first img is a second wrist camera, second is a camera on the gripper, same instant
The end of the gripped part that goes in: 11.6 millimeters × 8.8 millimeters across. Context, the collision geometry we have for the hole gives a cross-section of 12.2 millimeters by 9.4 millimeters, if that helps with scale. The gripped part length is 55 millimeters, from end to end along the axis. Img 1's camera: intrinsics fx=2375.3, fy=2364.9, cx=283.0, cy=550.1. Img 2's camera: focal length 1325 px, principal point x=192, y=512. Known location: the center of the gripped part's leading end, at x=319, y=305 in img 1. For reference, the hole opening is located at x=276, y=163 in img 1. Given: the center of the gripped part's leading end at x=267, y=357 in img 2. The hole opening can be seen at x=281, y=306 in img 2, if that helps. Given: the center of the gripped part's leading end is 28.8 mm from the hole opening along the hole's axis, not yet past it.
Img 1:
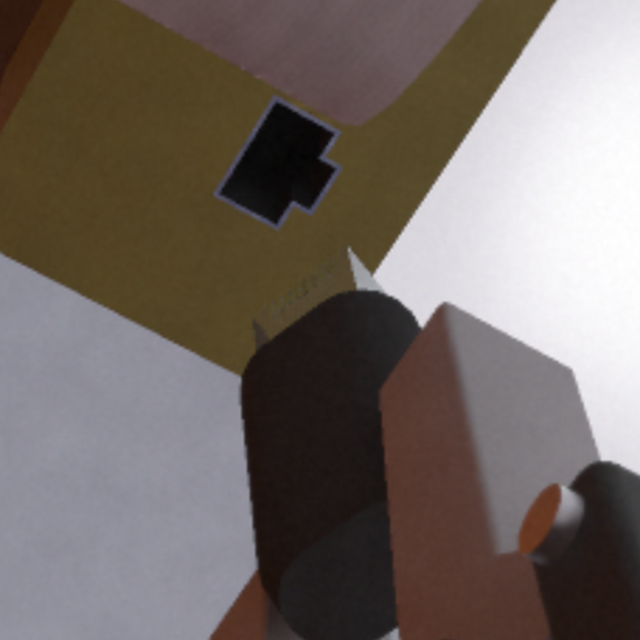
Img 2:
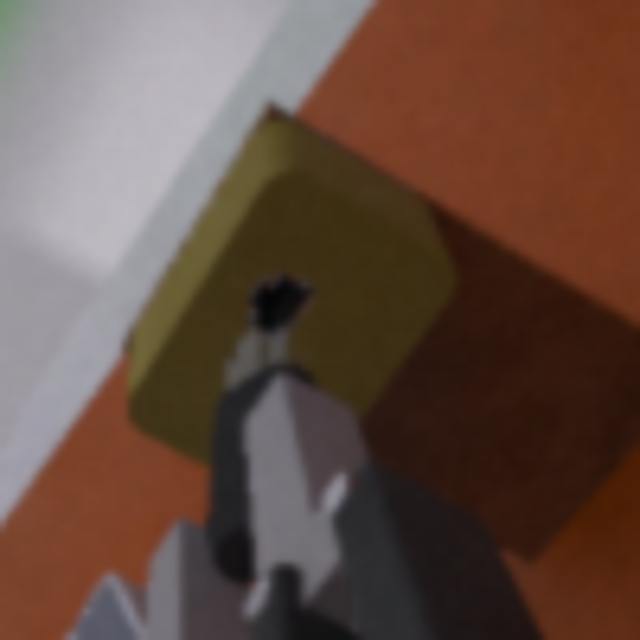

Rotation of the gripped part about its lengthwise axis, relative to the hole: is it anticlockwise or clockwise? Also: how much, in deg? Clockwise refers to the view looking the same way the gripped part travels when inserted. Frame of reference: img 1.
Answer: clockwise, 22 deg
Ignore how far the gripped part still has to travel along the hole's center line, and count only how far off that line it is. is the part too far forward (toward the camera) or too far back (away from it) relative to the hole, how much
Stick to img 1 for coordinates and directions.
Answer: too far back, 3 mm
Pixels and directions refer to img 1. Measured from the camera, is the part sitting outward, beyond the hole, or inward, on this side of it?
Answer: Outward
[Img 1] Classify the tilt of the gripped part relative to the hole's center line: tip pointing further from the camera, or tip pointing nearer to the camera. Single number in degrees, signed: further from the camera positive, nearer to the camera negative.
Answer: 4
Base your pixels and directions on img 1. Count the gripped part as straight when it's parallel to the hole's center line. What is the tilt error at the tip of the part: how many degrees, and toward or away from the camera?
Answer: 4° away from the camera
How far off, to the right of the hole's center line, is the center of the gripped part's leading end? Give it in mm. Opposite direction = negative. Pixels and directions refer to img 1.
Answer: 4
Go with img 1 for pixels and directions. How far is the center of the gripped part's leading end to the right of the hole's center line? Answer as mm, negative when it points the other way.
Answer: 4
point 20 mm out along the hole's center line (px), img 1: x=276, y=241
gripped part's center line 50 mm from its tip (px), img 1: x=365, y=547
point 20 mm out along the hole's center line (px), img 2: x=287, y=350
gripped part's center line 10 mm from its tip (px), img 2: x=266, y=387
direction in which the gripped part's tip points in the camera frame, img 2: [0.05, -0.58, 0.81]
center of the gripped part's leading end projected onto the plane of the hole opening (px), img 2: x=259, y=293
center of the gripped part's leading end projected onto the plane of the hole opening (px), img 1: x=315, y=187
